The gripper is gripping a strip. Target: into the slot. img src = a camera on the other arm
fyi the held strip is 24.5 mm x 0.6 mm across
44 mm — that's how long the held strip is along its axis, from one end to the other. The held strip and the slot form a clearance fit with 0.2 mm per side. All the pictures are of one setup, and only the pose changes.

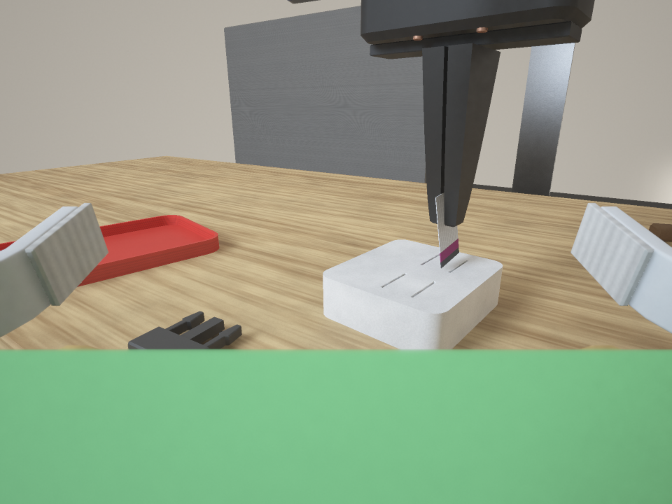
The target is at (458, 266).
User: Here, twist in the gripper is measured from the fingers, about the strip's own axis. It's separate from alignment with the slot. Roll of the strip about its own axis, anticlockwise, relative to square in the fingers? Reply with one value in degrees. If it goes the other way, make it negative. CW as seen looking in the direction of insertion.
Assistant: 1

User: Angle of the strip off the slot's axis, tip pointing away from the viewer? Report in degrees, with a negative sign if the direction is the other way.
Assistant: 4
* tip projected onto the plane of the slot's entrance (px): (449, 264)

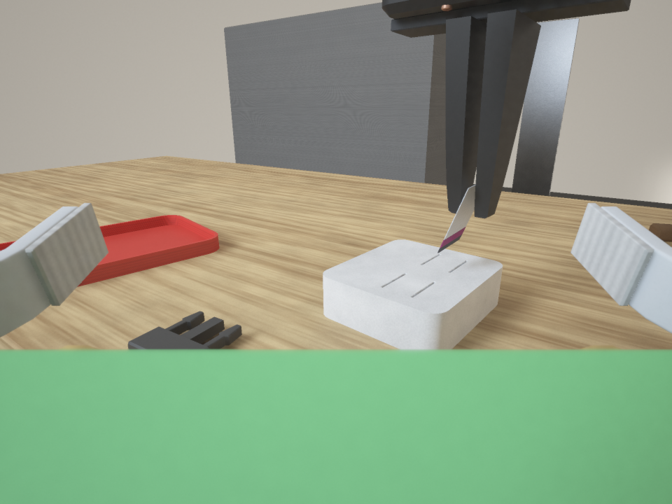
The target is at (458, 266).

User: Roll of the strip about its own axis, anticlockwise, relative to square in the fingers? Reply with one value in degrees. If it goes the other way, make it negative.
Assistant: -4

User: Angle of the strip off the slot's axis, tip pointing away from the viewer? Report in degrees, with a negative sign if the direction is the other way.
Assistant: 16
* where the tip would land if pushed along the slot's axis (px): (446, 268)

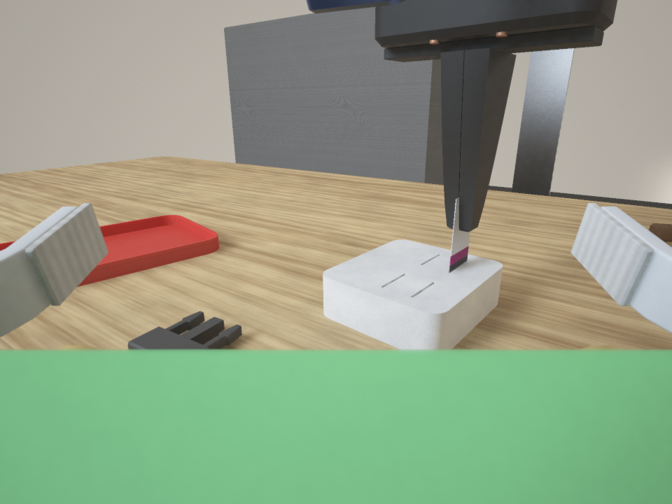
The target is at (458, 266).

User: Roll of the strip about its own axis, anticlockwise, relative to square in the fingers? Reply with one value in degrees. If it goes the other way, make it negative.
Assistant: 0

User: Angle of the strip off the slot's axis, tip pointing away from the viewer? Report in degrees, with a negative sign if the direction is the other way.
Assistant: 0
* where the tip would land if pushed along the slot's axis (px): (458, 266)

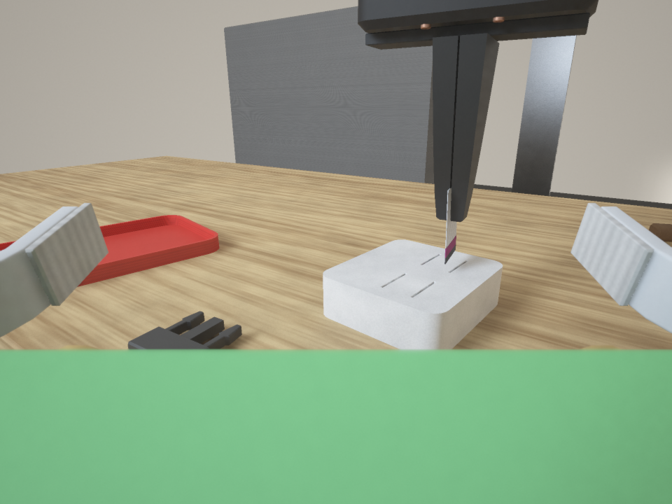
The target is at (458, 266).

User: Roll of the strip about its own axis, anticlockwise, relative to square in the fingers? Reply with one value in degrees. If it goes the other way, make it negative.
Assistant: 0

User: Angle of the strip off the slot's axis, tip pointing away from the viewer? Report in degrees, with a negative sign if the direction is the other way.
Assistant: 3
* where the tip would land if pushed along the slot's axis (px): (449, 266)

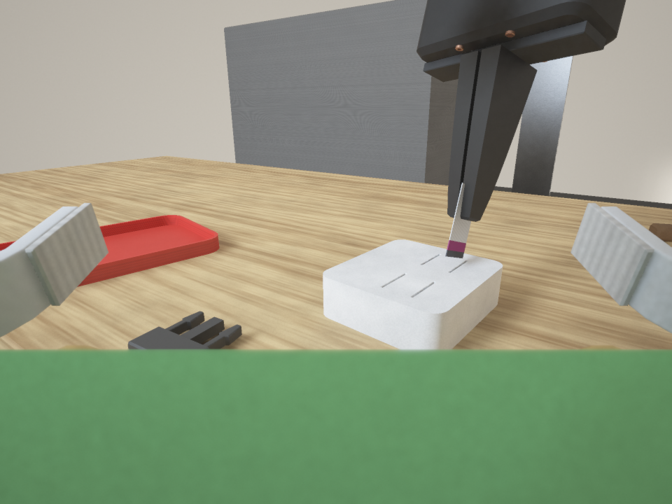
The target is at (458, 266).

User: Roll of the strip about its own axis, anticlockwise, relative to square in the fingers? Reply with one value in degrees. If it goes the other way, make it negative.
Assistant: 15

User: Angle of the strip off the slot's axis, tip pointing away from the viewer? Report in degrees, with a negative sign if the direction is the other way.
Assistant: -17
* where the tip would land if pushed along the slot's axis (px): (453, 265)

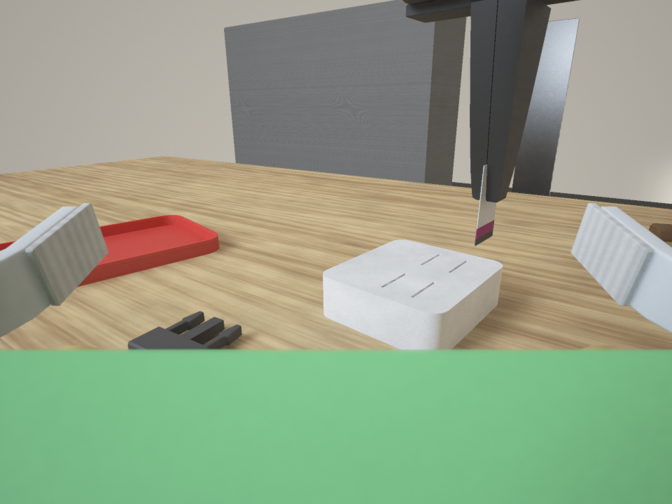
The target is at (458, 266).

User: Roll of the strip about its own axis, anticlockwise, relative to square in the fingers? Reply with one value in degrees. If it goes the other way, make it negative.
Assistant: -1

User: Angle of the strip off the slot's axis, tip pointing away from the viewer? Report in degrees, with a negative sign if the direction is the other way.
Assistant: 0
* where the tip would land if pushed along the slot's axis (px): (479, 272)
